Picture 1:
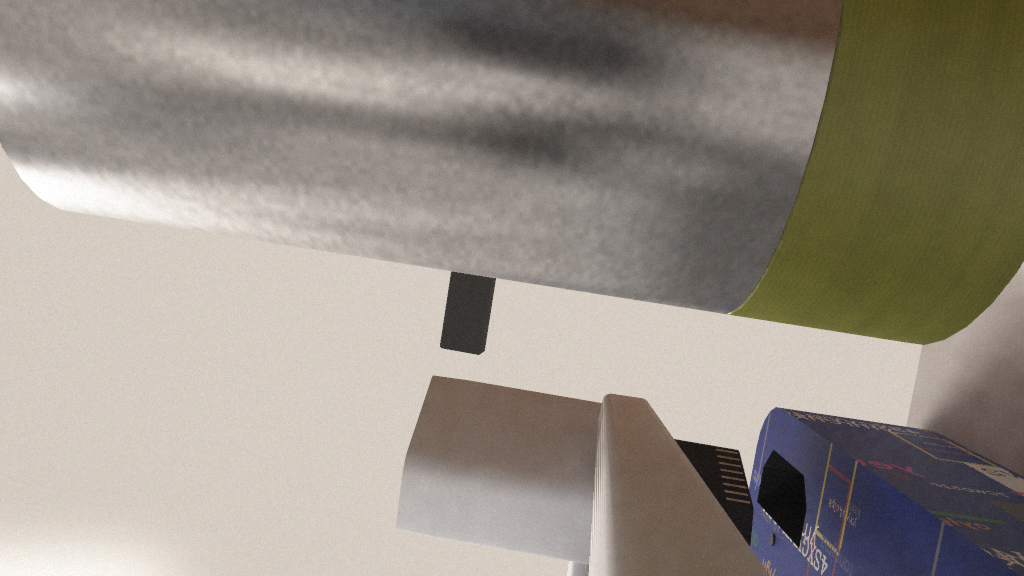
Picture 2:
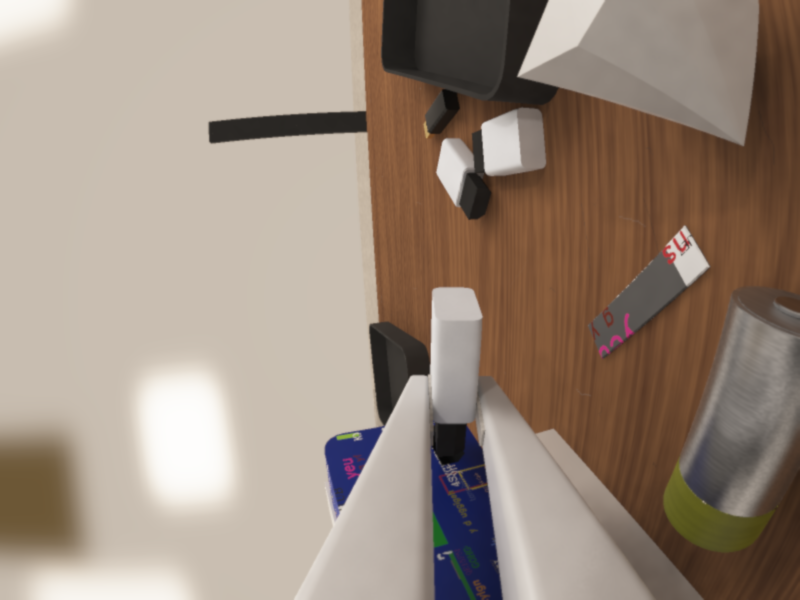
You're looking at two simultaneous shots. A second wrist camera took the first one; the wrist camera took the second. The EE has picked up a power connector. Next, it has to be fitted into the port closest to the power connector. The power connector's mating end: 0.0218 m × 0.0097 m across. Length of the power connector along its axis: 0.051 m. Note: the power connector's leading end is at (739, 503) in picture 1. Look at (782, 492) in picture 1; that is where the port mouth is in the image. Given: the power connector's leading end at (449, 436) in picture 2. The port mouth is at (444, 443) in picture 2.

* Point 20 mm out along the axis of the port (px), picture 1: (661, 474)
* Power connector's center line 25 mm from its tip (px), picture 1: (580, 476)
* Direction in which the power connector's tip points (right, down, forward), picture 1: [0.99, 0.17, -0.02]
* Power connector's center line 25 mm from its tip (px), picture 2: (452, 376)
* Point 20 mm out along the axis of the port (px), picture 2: (447, 401)
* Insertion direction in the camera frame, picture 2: [0.00, 0.91, 0.40]
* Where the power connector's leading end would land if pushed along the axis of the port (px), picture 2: (447, 454)
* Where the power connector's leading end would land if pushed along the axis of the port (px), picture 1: (793, 511)
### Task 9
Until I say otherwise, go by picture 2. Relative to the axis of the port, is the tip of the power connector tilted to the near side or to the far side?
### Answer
Near side
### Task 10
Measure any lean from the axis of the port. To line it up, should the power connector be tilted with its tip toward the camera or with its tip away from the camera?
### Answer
Tilt it 3° with its tip away from the camera.
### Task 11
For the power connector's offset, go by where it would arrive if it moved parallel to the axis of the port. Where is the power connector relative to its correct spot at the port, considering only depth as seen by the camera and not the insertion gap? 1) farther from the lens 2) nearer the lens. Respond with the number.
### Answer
2
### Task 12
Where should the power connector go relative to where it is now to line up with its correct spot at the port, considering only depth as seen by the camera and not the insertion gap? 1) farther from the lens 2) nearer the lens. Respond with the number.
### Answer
1
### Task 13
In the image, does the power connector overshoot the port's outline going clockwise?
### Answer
Yes.
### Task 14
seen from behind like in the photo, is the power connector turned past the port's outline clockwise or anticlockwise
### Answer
clockwise
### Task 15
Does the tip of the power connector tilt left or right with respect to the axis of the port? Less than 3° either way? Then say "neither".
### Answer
neither
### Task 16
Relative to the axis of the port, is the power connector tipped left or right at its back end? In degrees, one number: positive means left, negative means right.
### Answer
1
